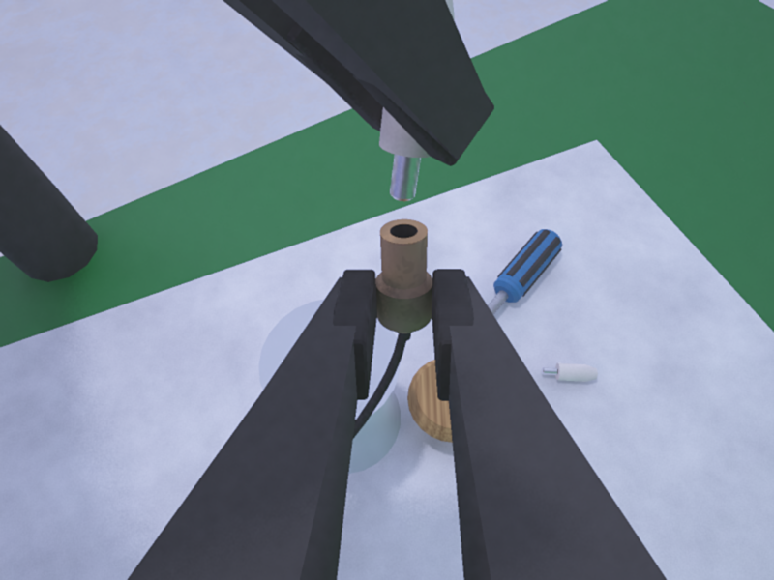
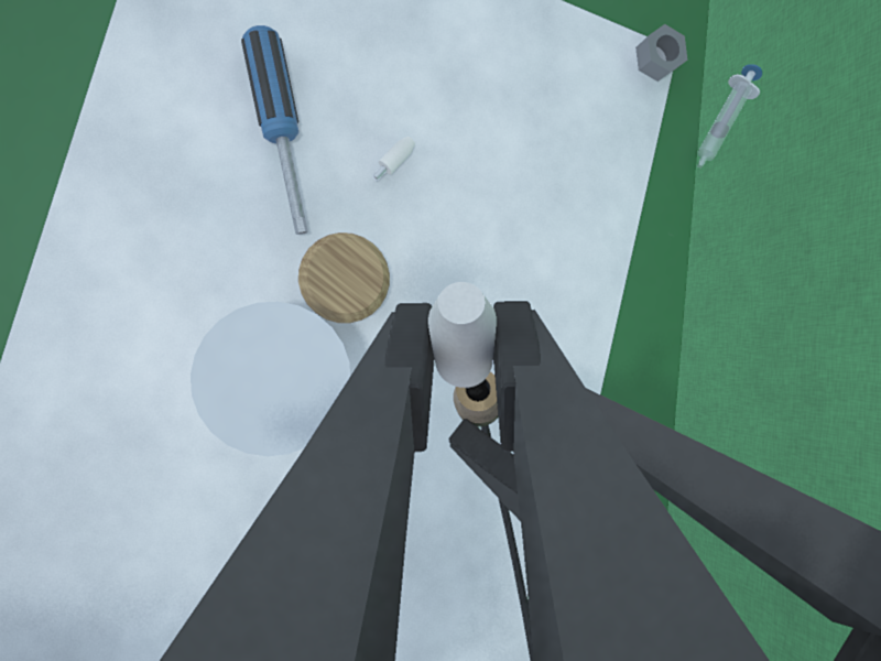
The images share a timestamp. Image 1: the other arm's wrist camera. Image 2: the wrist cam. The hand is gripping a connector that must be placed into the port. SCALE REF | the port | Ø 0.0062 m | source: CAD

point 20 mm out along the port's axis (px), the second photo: [476, 373]
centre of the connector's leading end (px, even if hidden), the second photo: [464, 377]
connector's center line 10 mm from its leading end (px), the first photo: [408, 152]
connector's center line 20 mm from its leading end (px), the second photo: [463, 343]
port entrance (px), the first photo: [403, 231]

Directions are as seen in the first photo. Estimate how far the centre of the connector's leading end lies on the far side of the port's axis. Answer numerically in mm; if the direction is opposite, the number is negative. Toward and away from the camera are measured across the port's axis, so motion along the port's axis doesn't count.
3.4

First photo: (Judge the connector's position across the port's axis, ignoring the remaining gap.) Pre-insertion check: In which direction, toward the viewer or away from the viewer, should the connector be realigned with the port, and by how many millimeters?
Toward the viewer, 3.4 mm
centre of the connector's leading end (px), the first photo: [401, 197]

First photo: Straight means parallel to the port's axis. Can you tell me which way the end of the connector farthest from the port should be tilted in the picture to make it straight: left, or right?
Left

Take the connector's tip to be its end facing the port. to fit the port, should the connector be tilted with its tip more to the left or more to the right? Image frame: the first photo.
right
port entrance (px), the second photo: [477, 389]
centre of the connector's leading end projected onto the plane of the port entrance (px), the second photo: [465, 381]
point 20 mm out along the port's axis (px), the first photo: [402, 142]
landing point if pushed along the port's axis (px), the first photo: [402, 223]

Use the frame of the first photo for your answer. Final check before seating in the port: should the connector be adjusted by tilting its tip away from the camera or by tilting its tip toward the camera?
It should be adjusted by tilting its tip 5° away from the camera.

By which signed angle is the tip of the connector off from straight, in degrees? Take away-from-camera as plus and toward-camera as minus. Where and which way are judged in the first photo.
-5°

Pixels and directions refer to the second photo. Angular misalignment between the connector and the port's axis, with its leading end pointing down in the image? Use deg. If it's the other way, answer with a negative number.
9

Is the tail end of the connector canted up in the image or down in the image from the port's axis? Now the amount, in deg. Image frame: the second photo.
9° up
